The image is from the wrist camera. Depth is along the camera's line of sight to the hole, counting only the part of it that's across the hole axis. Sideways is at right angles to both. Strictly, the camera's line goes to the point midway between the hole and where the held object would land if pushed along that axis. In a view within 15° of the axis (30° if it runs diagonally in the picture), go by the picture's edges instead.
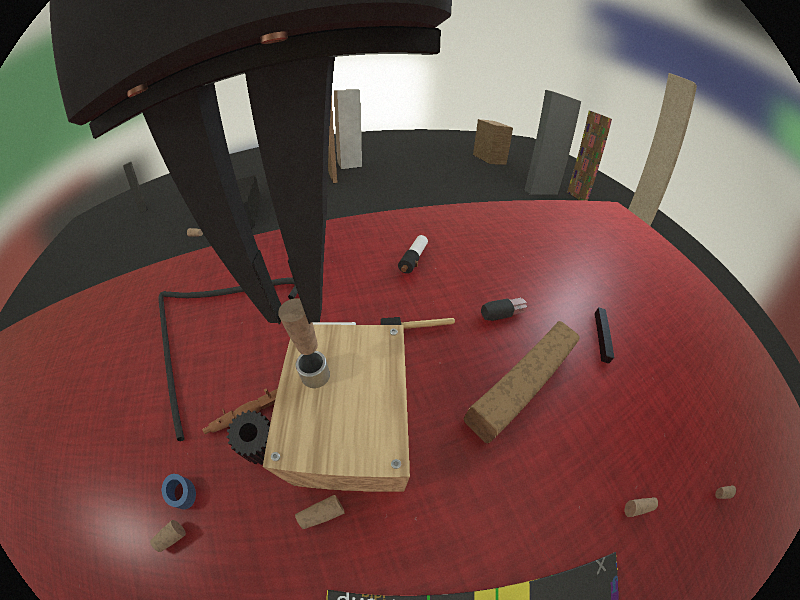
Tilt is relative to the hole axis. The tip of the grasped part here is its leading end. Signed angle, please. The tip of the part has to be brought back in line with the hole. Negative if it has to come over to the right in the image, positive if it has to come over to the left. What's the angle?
2°

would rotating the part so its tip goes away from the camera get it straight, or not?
no

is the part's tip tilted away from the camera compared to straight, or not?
yes

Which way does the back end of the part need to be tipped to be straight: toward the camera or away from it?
The back end needs to be tipped away from the camera.

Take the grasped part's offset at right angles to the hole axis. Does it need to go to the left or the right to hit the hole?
left

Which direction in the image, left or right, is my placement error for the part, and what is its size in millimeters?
Right, 1.3 mm

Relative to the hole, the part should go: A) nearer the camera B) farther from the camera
A

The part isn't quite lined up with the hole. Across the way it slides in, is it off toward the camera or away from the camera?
away

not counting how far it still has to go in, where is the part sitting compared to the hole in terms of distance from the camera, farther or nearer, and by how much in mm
farther, 2.6 mm
